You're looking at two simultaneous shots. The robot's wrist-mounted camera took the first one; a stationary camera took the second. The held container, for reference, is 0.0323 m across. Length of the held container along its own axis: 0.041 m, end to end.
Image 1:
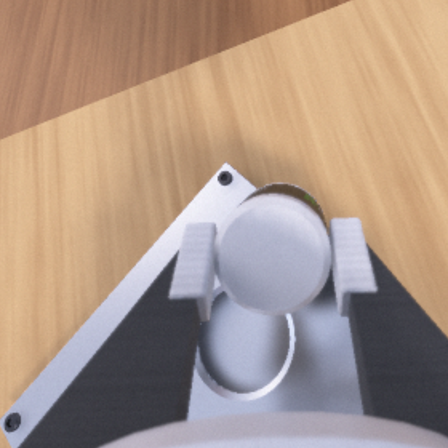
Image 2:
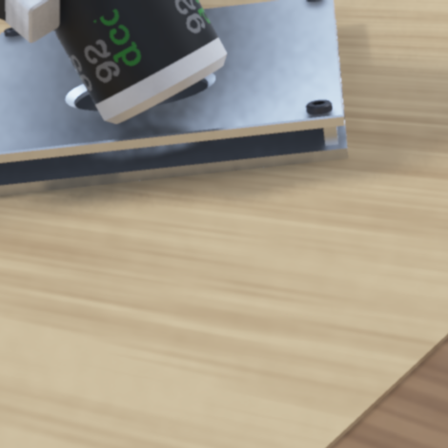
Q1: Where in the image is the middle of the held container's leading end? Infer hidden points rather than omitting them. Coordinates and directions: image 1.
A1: (281,226)
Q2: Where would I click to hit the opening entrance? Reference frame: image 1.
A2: (241,337)
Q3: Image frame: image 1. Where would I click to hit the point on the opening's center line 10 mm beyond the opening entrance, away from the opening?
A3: (231,339)
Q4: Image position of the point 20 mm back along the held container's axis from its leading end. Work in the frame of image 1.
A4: (277,239)
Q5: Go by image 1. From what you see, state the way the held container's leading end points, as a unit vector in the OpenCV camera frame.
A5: [0.06, 0.01, 1.00]
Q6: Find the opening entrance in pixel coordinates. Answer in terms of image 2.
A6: (140,87)
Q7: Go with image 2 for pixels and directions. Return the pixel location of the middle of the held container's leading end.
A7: (169,94)
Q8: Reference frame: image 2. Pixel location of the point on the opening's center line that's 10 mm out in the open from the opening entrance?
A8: (134,50)
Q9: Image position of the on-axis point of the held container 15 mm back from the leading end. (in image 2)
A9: (138,36)
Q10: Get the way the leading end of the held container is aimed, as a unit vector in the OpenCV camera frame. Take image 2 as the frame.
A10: [0.47, 0.87, 0.15]
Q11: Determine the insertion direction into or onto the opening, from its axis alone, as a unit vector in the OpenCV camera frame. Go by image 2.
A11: [0.12, 0.93, 0.36]
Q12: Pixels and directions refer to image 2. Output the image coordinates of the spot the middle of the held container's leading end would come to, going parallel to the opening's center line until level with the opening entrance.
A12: (174,127)
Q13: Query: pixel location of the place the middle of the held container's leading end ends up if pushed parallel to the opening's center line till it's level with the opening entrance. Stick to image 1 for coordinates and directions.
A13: (286,230)
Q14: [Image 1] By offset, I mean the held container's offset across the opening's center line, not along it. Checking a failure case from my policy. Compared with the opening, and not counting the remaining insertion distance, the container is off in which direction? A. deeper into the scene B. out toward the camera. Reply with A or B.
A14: B
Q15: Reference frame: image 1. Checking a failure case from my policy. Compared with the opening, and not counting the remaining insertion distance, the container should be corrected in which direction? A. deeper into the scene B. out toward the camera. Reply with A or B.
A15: A
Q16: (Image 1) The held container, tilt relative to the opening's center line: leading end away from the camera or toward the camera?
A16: Away
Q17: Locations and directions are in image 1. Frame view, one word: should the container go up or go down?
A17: down
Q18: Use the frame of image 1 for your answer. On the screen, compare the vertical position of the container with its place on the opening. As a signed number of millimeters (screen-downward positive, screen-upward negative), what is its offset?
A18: -39.5 mm
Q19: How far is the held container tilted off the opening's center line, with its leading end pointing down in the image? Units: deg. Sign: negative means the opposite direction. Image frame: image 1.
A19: -19
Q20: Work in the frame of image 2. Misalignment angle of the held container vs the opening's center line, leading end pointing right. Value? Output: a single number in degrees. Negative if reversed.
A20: 20
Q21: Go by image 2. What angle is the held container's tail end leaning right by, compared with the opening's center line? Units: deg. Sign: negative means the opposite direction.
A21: -20
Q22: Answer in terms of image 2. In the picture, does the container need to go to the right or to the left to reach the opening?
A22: It needs to go to the left.
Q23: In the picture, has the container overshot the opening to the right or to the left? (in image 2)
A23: It has overshot to the right.
